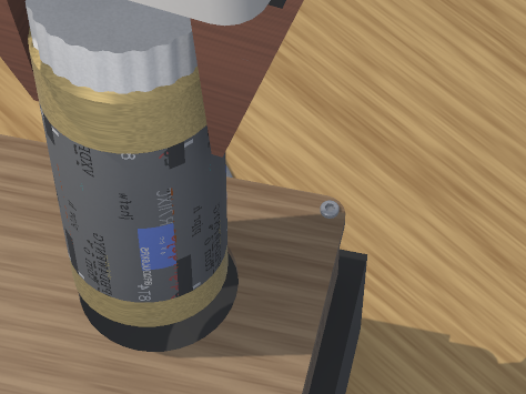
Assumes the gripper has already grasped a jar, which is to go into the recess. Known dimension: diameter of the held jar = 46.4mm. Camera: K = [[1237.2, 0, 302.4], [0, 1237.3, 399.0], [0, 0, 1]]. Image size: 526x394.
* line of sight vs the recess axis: 31°
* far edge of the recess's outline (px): [145, 215]
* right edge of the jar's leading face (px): [220, 257]
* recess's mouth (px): [158, 280]
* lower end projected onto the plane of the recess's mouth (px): [154, 287]
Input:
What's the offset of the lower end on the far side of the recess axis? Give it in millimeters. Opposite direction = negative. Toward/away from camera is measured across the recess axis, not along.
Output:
-2.1
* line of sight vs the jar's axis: 39°
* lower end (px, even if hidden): [150, 268]
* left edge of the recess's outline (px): [78, 296]
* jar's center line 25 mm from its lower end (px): [144, 212]
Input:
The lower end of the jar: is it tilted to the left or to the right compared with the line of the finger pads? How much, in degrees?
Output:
1° right
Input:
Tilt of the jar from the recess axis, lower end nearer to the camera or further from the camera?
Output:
nearer
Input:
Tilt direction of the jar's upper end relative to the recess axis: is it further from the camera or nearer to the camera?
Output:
further
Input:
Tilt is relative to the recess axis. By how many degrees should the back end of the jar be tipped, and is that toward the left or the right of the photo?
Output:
3°, toward the left.
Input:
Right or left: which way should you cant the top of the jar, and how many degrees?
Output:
Left, 3 degrees
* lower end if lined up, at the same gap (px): [154, 261]
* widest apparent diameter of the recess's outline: 161 px
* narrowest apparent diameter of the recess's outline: 137 px
